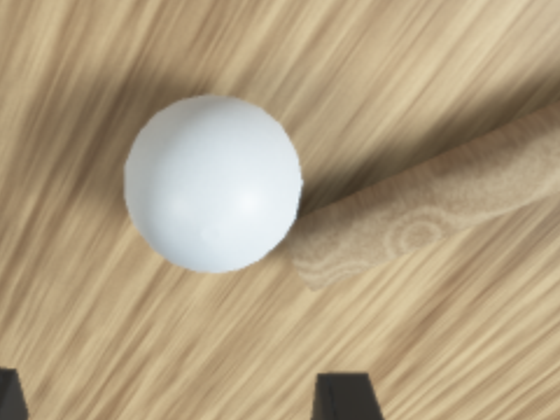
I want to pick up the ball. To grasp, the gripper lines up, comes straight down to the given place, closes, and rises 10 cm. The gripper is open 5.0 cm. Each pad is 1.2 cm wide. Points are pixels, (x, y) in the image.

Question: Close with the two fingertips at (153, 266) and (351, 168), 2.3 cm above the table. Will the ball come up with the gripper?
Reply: Yes.
